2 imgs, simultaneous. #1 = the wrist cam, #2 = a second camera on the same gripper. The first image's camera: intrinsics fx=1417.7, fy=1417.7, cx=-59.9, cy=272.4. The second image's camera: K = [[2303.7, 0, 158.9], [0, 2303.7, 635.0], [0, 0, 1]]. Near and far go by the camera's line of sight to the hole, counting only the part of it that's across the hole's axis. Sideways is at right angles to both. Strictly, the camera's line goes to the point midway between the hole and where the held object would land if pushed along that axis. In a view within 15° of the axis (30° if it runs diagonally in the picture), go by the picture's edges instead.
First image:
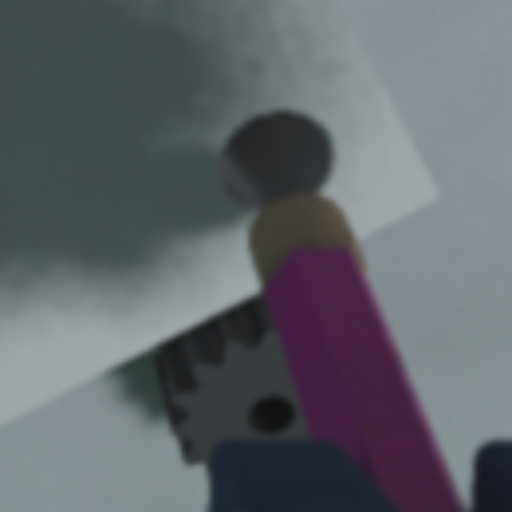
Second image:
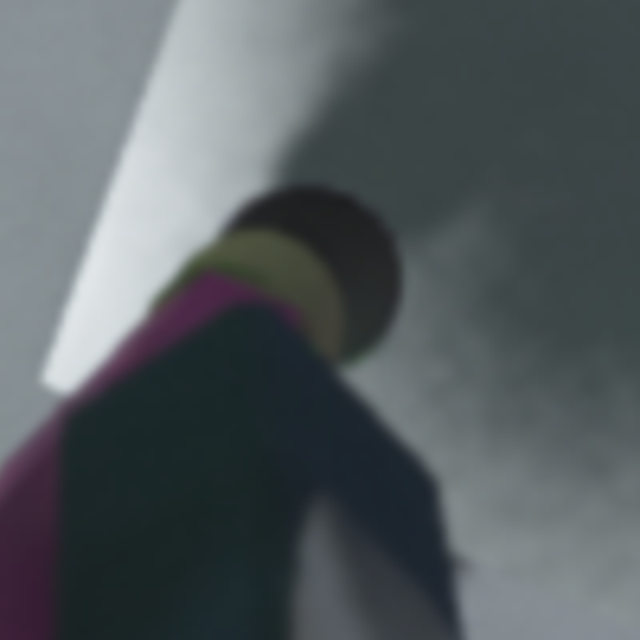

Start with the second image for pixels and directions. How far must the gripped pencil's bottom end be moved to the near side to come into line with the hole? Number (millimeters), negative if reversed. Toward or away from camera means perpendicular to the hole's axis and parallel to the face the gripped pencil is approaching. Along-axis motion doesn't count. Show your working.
The second image: leading end at [260, 312], hole at [306, 282]
The first image: leading end at [295, 229], hole at [276, 163]
Let g be the gap along the axis, d the offset away from the second image's camera, and s the offset to the right in the second image
s ≈ -1.6 mm
In the second image it looks 2.3 mm out along the axis: 0.35 g + 0.94 d + 0.02 s = 2.3
In the first image it looks 6.0 mm out along the axis: 0.48 g - 0.05 d - 0.88 s = 6.0
Solving: g = 9.5 mm, d = -1.0 mm
Answer: -1.0
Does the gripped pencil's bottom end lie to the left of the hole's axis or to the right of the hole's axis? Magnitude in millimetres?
1.6 mm left
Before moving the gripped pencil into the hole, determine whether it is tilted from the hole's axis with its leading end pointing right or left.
right
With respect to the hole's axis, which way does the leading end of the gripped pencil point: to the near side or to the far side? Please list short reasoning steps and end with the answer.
Leading end at [260, 312]
30 mm back along its center line: [101, 516]
If it were straight, that would be at [143, 572]
The difference has a component of 33.2 px to the near side
At about 22.53 px/mm, that's 33.2 / 22.53 = 1.5 mm
Its tail end leans asin(1.5 / 30) = 3° that way, so its leading end points to the far side
Answer: far side
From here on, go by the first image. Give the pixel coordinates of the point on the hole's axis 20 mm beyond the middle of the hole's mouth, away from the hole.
[326, 267]
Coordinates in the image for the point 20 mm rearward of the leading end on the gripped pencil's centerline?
[348, 370]
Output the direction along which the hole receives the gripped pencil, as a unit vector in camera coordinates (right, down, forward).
[0.00, -0.50, 0.87]
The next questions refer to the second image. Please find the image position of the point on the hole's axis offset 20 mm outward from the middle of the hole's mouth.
[249, 421]
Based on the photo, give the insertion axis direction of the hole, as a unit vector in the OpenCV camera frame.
[0.19, -0.46, 0.87]
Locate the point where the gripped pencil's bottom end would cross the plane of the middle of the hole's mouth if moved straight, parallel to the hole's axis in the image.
[287, 252]
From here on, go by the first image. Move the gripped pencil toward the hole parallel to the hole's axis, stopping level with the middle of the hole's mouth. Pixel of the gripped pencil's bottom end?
[273, 182]
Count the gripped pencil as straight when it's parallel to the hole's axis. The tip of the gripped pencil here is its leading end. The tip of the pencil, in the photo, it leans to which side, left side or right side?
right
